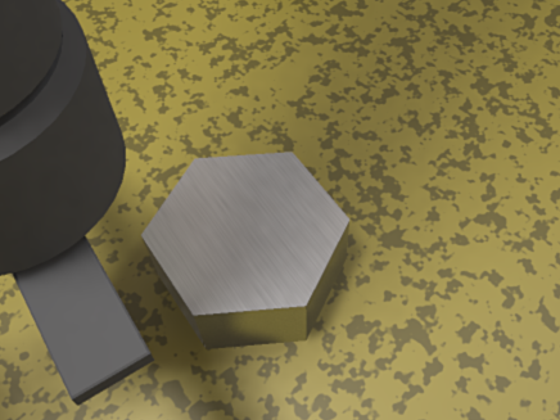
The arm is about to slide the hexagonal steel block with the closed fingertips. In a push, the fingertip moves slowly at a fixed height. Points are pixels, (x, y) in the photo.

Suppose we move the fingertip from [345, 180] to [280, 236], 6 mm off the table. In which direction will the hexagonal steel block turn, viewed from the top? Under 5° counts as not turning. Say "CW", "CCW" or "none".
none
